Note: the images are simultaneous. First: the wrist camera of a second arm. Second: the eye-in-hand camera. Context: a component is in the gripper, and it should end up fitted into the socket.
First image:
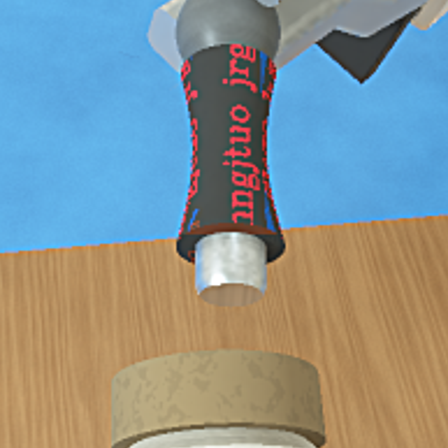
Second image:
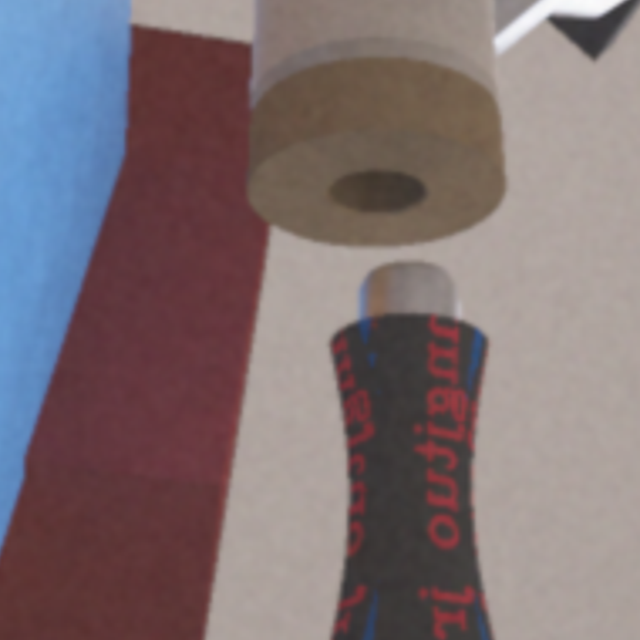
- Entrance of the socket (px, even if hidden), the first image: x=215, y=380
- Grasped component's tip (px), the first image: x=231, y=295
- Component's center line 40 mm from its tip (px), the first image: x=227, y=15
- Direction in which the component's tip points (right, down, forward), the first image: [-0.02, 0.82, -0.57]
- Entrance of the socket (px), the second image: x=377, y=194
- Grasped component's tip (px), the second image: x=408, y=280
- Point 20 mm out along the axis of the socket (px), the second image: x=381, y=428
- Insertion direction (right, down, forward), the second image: [-0.01, -0.88, 0.47]
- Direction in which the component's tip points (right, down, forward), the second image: [0.01, -0.85, 0.52]
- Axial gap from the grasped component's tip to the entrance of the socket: 8.6 mm
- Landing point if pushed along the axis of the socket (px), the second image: x=405, y=184
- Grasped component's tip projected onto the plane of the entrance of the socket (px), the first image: x=236, y=374
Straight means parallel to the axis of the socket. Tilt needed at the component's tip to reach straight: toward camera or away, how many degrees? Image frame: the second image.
Toward, 3°
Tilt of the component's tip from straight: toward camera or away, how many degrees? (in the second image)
Away, 3°
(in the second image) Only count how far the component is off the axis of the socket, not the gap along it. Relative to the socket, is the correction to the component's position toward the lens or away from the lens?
Away from the lens
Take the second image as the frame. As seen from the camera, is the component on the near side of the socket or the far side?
near
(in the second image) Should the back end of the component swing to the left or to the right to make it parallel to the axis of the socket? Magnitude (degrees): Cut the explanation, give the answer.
Right, 1°
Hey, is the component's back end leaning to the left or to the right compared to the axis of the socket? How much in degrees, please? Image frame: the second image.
Left, 1°
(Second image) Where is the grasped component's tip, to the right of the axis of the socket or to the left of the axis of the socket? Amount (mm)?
Right, 2.4 mm
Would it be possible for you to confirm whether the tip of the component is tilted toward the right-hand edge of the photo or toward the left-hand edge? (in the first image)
It is tilted toward the left-hand edge.
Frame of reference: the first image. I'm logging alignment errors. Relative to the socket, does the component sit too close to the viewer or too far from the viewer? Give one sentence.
It sits too close to the viewer.
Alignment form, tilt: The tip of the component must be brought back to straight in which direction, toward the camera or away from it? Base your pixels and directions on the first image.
The tip must be brought back 2° away from the camera.
